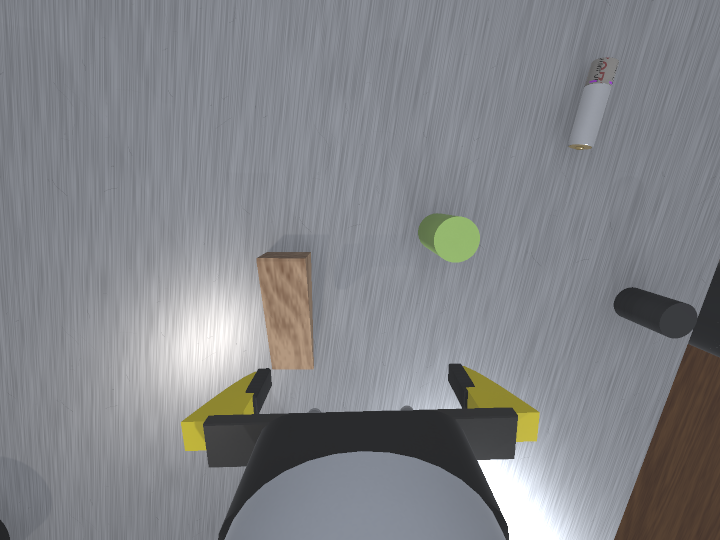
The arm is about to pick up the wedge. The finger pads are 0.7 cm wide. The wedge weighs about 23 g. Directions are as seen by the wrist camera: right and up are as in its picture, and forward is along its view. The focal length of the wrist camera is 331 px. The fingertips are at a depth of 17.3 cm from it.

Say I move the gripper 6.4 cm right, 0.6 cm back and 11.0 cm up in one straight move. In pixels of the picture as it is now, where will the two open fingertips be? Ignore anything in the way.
[395, 162] and [578, 158]

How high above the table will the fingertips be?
5.6 cm

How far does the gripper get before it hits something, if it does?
All the way

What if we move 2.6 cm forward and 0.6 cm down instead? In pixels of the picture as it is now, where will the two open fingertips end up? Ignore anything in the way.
[283, 372] and [436, 368]

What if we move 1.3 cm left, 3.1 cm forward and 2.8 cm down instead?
[263, 405] and [413, 401]
